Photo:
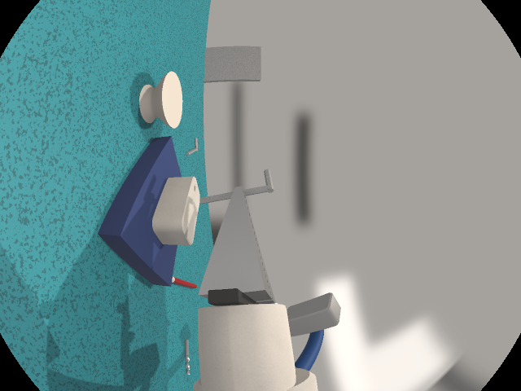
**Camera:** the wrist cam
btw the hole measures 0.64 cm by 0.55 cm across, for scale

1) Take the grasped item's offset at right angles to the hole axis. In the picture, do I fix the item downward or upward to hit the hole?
Fix it upward in the picture.
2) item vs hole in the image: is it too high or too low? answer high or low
low
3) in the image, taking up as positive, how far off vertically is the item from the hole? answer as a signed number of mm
-11.7 mm
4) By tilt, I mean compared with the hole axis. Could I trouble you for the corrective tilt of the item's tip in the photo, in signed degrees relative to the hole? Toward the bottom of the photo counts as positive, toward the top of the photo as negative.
-9°
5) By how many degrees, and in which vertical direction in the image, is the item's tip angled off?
9° down
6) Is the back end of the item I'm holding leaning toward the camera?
Yes.
